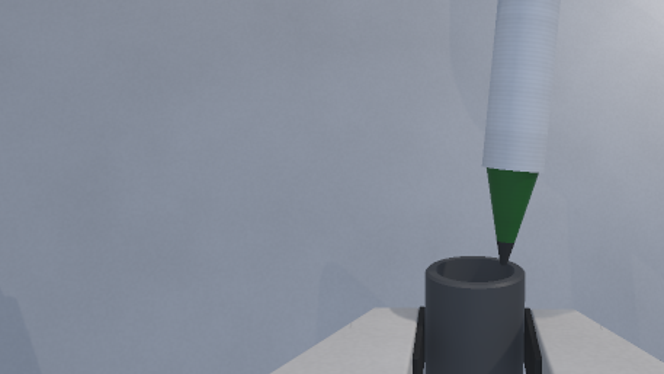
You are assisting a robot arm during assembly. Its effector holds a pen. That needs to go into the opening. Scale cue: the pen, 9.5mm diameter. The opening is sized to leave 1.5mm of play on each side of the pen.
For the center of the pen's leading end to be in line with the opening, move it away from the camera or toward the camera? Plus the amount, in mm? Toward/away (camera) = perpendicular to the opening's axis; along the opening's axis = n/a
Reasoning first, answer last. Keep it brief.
Leading end at (503, 265), opening at (475, 269)
Gap along the axis ≈ 1.4 mm
Pushed straight in, it lands at (503, 274)
Its miss has a component of 3.9 px toward the camera
Scale that way ≈ 1.98 px/mm
Offset = 3.9 / 1.98 = 2.0 mm
Final answer: Away, 2.0 mm
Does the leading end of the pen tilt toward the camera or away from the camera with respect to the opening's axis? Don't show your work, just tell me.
Toward
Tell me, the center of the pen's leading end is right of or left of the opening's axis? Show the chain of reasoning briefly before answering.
Leading end at (503, 265), opening at (475, 269)
Gap along the axis ≈ 1.4 mm
Pushed straight in, it lands at (503, 274)
Its miss has a component of 28.0 px right
Scale that way ≈ 6.43 px/mm
Offset = 28.0 / 6.43 = 4.4 mm
Final answer: Right
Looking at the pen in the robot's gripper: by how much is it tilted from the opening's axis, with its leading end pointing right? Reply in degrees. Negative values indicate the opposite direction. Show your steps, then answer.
Leading end at (503, 265)
30 mm back along its center line: (522, 69)
If it were straight, that would be at (507, 67)
The difference has a component of 15.9 px right
At about 6.68 px/mm, that's 15.9 / 6.68 = 2.4 mm
Its rear end leans asin(2.4 / 30) = 5° that way, so its leading end points left
Final answer: -5
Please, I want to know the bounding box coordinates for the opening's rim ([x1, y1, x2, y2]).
[435, 258, 515, 282]
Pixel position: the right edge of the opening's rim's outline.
(515, 270)
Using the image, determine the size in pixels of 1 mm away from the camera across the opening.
1.9
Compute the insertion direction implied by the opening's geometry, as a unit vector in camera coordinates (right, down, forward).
[-0.01, 0.99, 0.12]
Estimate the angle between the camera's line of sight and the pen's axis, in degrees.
79 degrees
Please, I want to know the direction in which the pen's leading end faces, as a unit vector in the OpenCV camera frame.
[-0.09, 1.00, 0.03]
